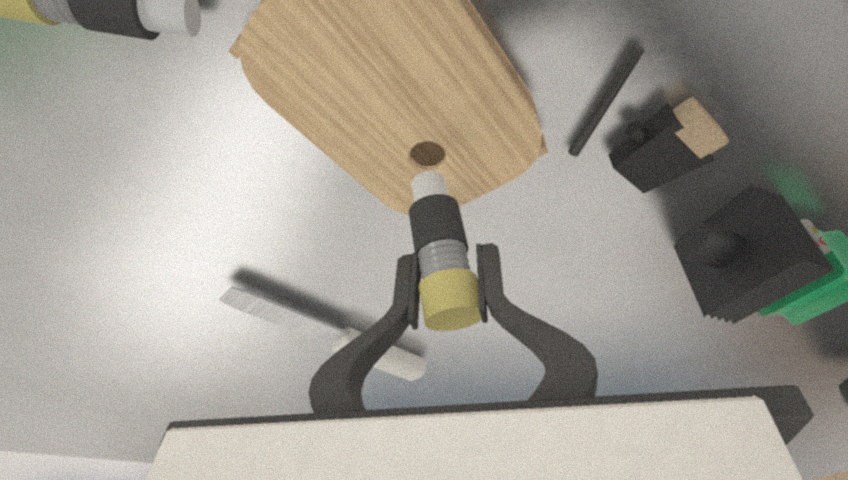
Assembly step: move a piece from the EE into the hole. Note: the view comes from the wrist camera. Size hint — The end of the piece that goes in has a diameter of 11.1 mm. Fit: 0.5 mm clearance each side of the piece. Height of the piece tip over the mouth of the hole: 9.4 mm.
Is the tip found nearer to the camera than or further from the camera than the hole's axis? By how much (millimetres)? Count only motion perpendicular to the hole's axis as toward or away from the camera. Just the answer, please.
Further, 2.6 mm
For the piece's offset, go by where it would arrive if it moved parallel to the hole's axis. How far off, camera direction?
2.6 mm too far from the camera.
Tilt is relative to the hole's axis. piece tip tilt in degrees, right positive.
-10.3
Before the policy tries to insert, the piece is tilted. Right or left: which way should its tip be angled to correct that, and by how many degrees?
Right, 10.3 degrees
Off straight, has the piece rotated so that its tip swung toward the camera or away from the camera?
Toward the camera
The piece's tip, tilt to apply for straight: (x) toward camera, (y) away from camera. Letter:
y
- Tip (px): [428, 181]
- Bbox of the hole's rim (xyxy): [409, 142, 445, 170]
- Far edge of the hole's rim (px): [427, 170]
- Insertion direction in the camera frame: [0.03, -0.76, 0.64]
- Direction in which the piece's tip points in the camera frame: [-0.14, -0.84, 0.53]
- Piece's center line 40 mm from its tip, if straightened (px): [424, 283]
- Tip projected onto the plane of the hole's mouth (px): [428, 163]
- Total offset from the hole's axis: 2.7 mm
